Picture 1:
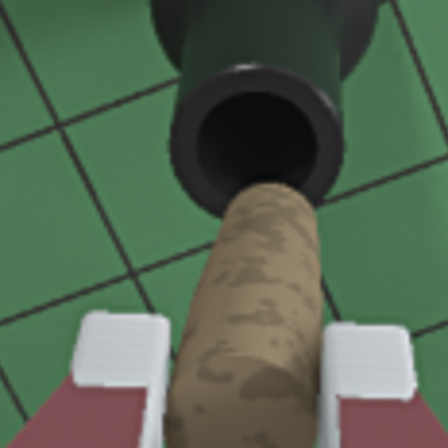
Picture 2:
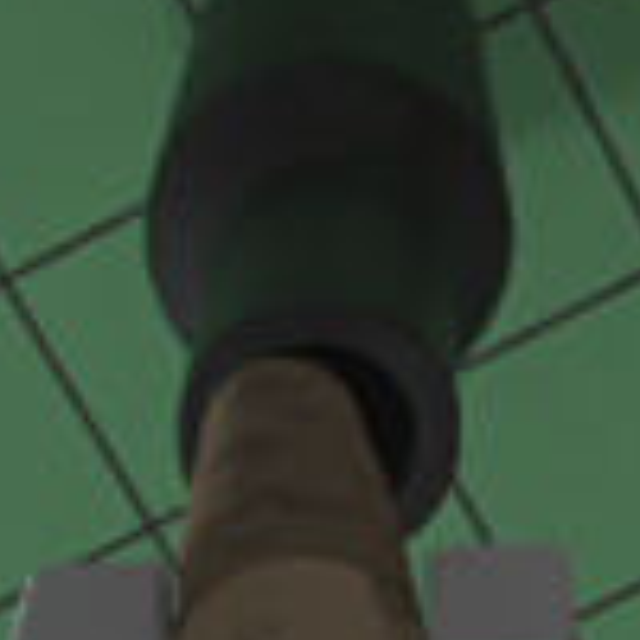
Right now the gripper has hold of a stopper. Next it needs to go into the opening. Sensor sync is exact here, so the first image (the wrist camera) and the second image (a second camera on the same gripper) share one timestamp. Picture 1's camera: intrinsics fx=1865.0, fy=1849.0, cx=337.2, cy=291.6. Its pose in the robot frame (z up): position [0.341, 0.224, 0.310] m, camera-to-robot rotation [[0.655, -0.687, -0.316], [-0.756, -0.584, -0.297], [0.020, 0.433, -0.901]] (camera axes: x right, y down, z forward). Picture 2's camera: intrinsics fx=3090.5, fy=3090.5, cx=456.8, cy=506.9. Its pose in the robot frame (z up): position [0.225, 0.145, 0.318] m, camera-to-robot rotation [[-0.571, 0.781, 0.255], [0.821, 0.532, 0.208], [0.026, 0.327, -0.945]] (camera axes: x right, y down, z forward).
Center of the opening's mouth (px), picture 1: [256, 148]
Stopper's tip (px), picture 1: [270, 227]
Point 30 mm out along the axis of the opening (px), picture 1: [250, 260]
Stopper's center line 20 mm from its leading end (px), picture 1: [257, 308]
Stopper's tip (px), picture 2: [282, 431]
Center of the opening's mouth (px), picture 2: [318, 438]
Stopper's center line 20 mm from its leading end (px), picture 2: [290, 534]
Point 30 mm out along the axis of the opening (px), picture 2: [310, 593]
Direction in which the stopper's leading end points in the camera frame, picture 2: [-0.08, -0.32, 0.94]
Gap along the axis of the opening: 11.7 mm
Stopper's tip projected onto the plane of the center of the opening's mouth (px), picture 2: [287, 379]
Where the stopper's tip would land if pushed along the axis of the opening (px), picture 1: [271, 185]

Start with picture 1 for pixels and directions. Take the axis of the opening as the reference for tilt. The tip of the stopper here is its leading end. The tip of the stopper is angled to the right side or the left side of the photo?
It is angled to the right side.

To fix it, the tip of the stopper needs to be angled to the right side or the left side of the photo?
It needs to be angled to the left side.

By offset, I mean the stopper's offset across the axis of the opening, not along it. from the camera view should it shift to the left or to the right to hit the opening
to the left

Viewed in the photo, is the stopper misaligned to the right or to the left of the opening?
Right

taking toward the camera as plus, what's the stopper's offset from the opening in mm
-4.4 mm

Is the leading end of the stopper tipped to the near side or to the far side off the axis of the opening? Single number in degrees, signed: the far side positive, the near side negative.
0

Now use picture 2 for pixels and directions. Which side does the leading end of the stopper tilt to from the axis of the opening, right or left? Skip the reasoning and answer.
Left

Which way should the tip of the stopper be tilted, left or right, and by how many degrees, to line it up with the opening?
Right, 3 degrees
